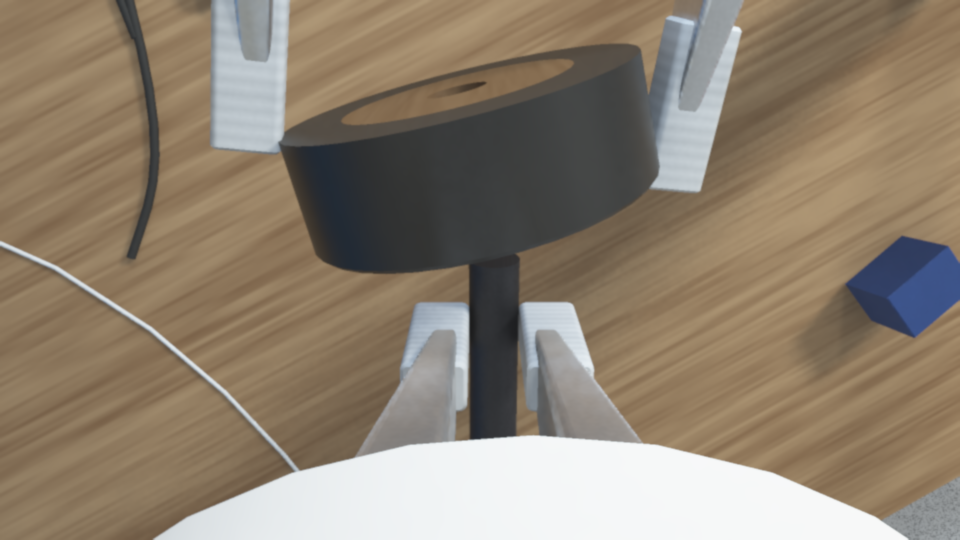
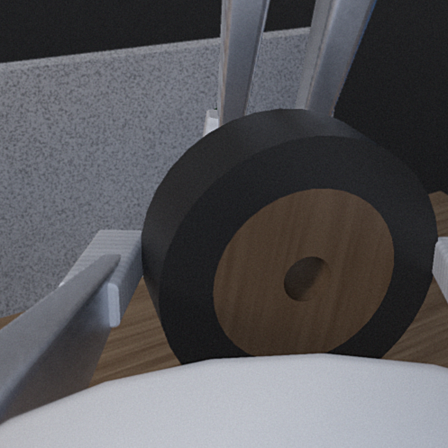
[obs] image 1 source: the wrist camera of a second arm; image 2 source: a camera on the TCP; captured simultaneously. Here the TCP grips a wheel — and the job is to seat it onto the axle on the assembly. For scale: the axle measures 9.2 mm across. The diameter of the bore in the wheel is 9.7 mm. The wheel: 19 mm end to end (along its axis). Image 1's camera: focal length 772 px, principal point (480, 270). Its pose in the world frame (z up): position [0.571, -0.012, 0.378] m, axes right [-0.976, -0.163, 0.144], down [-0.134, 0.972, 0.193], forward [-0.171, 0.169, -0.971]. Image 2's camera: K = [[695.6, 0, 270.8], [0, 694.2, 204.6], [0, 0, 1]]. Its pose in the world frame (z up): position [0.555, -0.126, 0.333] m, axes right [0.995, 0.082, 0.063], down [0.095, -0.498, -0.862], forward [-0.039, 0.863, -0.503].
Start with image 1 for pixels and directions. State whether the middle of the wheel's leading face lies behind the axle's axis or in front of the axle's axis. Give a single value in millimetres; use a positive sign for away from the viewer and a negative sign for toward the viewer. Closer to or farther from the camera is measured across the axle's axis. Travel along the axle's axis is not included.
-7.0
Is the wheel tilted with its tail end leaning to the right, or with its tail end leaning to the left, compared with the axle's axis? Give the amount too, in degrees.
14° left
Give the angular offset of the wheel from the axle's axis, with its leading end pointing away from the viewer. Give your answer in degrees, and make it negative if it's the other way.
-1
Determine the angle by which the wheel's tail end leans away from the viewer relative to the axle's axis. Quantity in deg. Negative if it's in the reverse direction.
1
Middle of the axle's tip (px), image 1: (494, 258)
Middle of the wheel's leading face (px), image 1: (484, 203)
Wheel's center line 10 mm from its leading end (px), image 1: (470, 145)
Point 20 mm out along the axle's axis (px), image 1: (495, 148)
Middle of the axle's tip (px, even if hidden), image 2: (253, 243)
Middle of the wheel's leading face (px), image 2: (273, 237)
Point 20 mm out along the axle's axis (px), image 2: (263, 281)
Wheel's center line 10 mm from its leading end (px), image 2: (290, 258)
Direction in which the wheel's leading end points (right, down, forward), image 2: [-0.34, -0.38, 0.86]
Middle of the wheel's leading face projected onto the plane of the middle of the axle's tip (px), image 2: (266, 216)
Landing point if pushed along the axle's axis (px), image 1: (484, 273)
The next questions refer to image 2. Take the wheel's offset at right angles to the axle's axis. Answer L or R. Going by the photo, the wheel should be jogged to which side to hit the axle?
L
